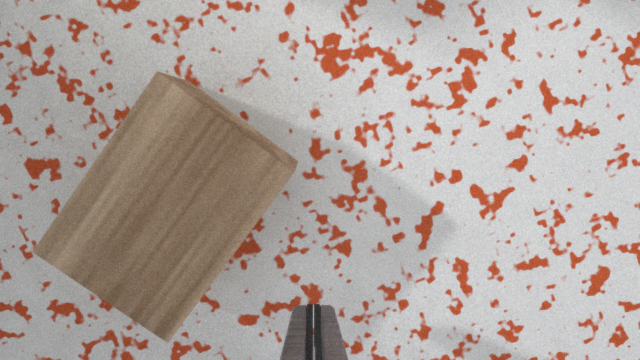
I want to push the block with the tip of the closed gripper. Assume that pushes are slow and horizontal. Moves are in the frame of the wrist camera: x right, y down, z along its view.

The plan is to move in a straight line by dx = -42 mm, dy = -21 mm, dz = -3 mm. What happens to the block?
It slides, and turns clockwise by about 40° (seen from above).
